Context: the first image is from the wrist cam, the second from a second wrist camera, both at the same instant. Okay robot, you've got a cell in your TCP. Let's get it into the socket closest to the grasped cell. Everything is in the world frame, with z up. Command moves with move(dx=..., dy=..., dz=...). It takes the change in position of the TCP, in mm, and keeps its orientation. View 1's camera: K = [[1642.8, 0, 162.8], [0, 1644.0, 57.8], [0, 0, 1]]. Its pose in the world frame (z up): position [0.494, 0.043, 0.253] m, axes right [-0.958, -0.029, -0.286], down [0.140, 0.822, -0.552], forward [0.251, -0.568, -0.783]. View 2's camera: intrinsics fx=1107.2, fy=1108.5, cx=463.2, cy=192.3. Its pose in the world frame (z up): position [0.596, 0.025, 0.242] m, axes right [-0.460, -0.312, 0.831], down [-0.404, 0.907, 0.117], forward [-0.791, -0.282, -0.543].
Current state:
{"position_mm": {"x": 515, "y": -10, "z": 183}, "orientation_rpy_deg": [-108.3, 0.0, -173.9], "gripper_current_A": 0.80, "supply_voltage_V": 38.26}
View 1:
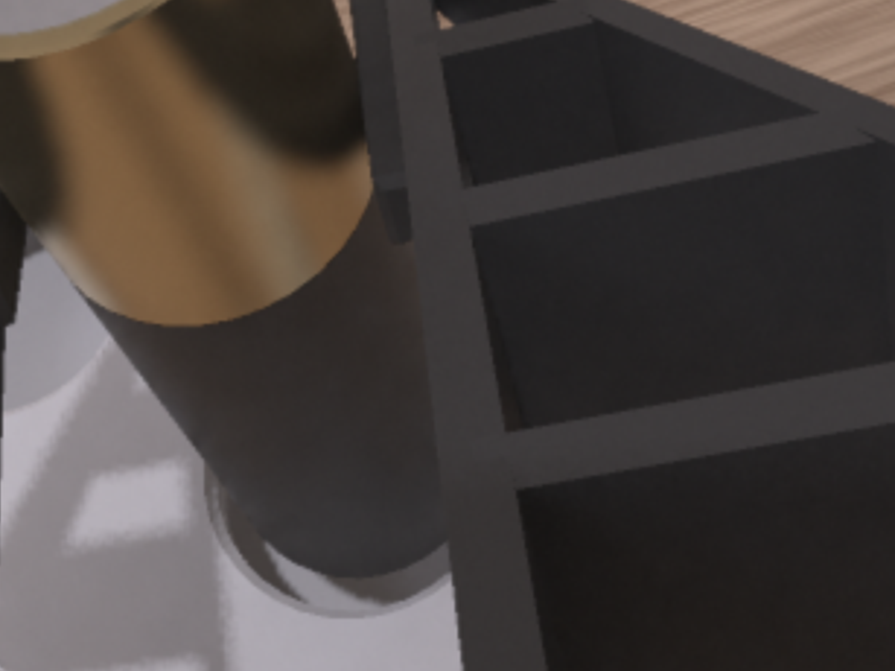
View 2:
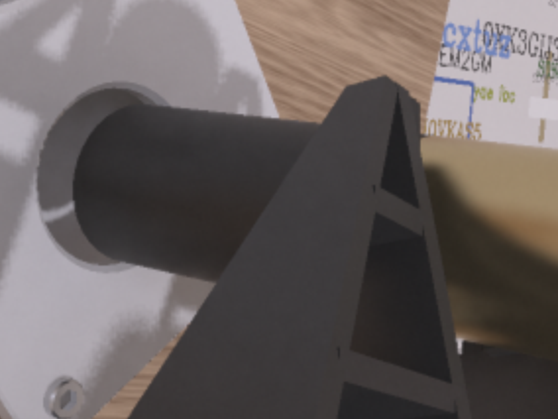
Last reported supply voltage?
38.26 V
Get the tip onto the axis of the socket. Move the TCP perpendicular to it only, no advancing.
move(dx=1, dy=0, dz=0)
